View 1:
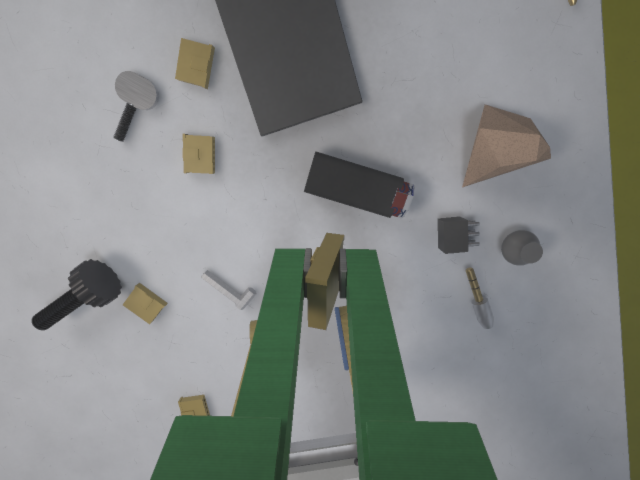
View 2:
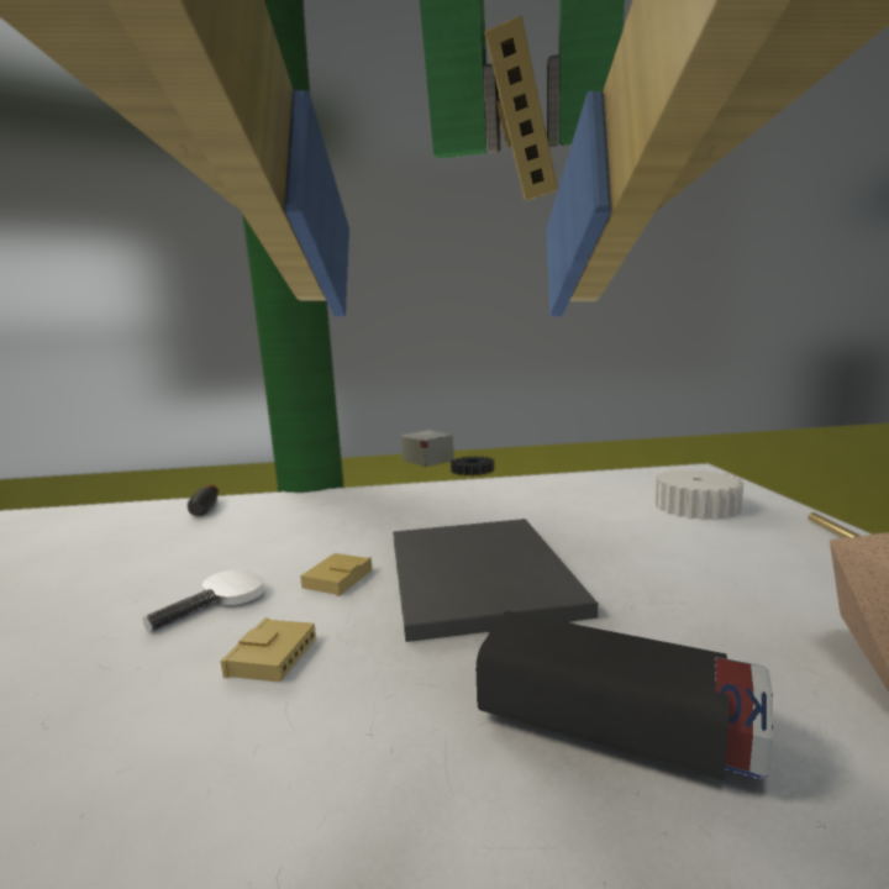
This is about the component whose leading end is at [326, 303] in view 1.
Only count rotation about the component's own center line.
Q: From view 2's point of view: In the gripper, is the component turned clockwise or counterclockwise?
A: Counterclockwise
